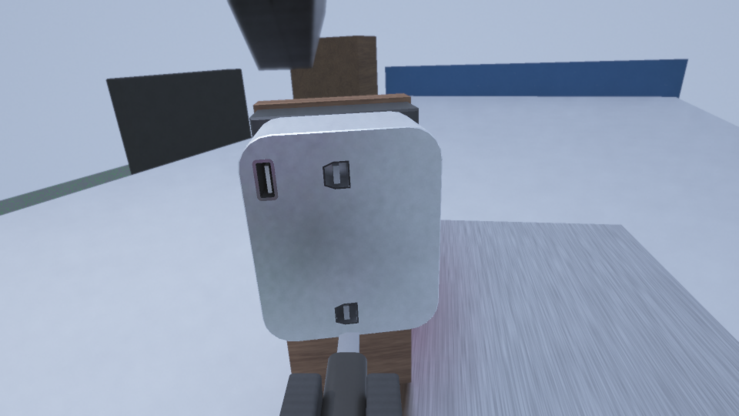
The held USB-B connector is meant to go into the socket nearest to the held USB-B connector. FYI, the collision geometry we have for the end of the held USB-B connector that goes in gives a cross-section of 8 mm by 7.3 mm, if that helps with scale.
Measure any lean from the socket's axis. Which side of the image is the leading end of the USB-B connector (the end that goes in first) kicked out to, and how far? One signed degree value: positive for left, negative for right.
-6.7°
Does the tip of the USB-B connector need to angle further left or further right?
Further left
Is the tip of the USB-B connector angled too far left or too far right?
Too far right
